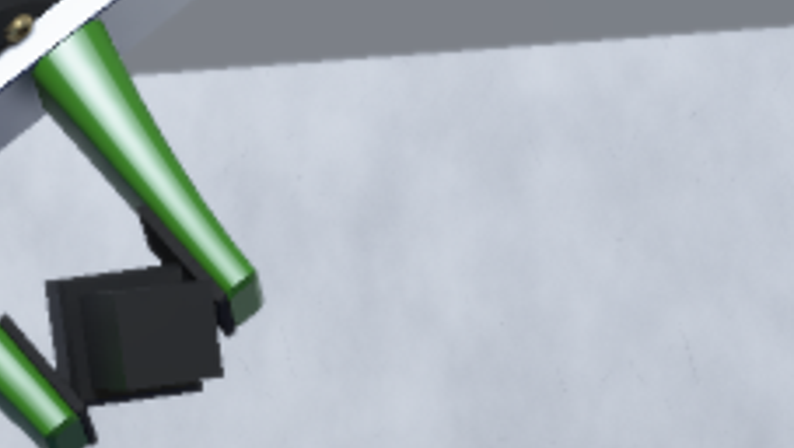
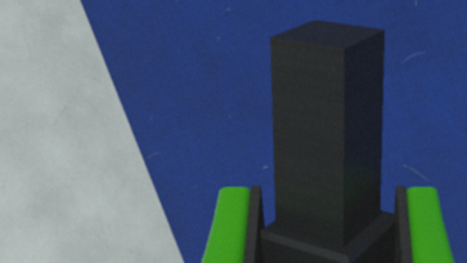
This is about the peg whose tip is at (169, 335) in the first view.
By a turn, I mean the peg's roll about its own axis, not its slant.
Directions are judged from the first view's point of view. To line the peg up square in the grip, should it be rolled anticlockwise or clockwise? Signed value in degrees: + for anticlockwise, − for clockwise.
30

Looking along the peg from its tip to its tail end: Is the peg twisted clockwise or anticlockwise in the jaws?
Clockwise
